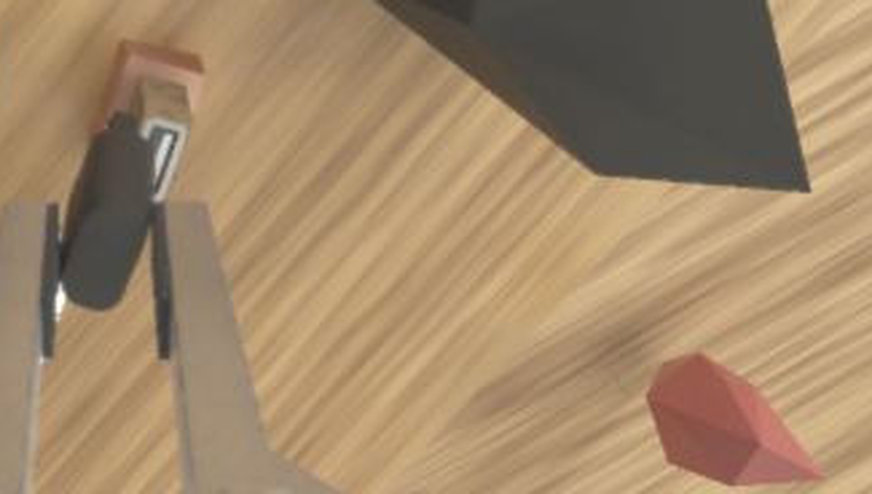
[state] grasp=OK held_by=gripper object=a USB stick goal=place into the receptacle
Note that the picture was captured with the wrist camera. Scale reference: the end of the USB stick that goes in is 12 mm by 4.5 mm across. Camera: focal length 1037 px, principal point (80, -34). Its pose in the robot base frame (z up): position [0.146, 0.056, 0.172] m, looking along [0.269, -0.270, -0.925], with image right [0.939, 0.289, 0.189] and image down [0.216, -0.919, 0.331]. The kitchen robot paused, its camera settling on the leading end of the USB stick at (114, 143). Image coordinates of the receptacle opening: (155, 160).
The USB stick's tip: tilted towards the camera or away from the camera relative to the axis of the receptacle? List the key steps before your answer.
Tip at (114, 143)
30 mm back along its center line: (104, 246)
If it were straight, that would be at (120, 239)
The difference has a component of 5.5 px away from the camera
At about 6.39 px/mm, that's 5.5 / 6.39 = 0.9 mm
Its tail end leans asin(0.9 / 30) = 2° that way, so its tip points towards the camera
Final answer: towards

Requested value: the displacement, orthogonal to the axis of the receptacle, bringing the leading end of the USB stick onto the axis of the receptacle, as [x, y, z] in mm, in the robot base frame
[7.4, -1.3, 1.5]

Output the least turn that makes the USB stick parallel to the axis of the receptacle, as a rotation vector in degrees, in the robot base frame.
[-3, 4, -1]

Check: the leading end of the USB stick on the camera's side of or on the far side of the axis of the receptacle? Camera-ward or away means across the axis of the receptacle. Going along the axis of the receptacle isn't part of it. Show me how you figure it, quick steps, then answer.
Tip at (114, 143), receptacle at (155, 160)
Gap along the axis ≈ 0.6 mm
Pushed straight in, it lands at (114, 141)
Its miss has a component of 22.4 px towards the camera
Scale that way ≈ 5.44 px/mm
Offset = 22.4 / 5.44 = 4.1 mm
Final answer: camera's side

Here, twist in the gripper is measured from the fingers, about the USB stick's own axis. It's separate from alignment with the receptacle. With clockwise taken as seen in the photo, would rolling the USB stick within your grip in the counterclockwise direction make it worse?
No

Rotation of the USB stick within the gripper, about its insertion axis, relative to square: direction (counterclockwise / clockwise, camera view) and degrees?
clockwise, 20°

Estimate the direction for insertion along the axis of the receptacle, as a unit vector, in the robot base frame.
[0.20, 0.00, -0.98]

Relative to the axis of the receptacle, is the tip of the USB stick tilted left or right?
right

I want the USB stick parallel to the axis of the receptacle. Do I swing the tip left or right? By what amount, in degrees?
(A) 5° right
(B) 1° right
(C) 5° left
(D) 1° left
C

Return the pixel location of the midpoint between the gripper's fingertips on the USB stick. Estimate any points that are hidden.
(105, 231)

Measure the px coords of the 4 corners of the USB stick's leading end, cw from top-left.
(113, 108), (139, 117), (115, 177), (89, 168)

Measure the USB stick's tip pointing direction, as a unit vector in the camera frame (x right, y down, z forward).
[0.08, -0.32, 0.95]

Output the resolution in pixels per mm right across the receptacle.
6.0

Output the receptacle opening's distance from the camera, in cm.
17.7 cm

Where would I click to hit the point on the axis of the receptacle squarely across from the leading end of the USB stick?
(155, 161)

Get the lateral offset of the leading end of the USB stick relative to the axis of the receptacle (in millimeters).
7.7 mm
